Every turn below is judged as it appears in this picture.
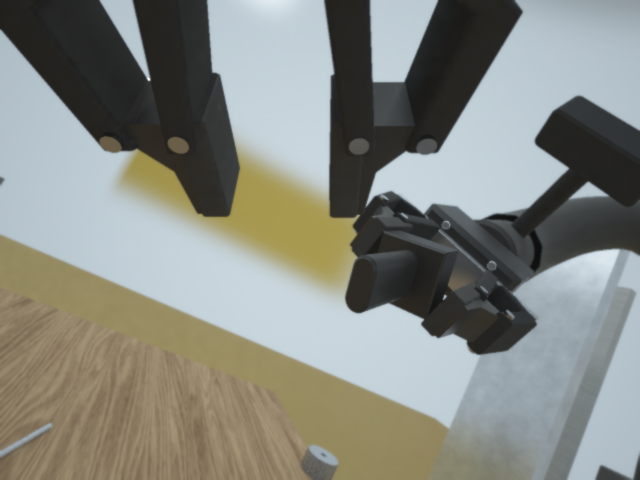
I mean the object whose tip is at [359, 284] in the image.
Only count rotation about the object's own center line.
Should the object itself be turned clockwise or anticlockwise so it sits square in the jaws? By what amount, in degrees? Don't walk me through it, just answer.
Clockwise, 24°
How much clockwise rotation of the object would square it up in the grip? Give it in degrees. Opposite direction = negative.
24
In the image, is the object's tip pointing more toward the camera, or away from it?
Toward
